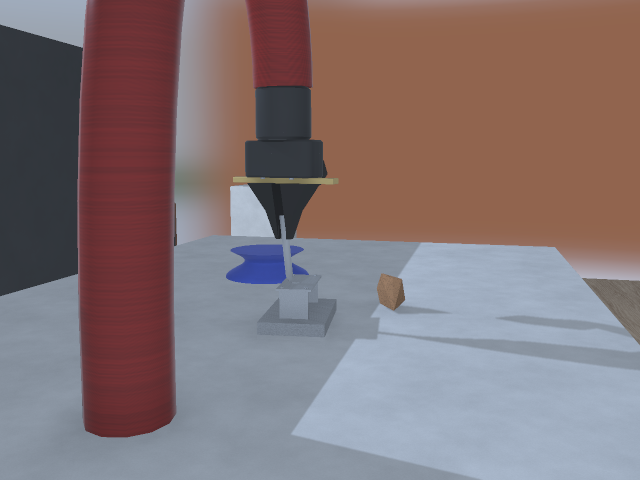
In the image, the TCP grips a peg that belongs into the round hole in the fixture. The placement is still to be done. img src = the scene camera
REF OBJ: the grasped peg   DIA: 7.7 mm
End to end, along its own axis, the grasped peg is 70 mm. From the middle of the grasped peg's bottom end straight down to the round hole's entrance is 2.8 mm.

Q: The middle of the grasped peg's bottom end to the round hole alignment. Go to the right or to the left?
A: right
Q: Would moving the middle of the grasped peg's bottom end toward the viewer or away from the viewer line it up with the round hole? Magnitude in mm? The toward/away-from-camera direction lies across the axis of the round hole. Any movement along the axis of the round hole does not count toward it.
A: Can't tell exactly from this view: somewhere between 16.0 mm toward and 6.0 mm away. I'd look again from closer, or from another side.
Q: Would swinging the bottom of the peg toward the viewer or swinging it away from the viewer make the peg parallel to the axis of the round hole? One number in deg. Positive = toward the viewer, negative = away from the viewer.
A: 1
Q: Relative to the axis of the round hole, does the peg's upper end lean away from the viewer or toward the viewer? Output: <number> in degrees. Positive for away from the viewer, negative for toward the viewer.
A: -1
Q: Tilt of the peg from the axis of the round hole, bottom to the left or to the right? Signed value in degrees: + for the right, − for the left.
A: 6
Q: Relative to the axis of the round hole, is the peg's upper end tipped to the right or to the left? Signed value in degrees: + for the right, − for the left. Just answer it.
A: -6
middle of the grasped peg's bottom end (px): (290, 280)
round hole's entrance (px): (295, 282)
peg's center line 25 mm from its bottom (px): (287, 257)
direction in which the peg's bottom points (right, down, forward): [0.10, 0.98, 0.15]
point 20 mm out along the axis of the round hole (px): (295, 264)
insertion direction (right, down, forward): [0.00, 0.99, 0.13]
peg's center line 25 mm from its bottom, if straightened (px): (289, 257)
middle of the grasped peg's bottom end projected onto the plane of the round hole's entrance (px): (290, 283)
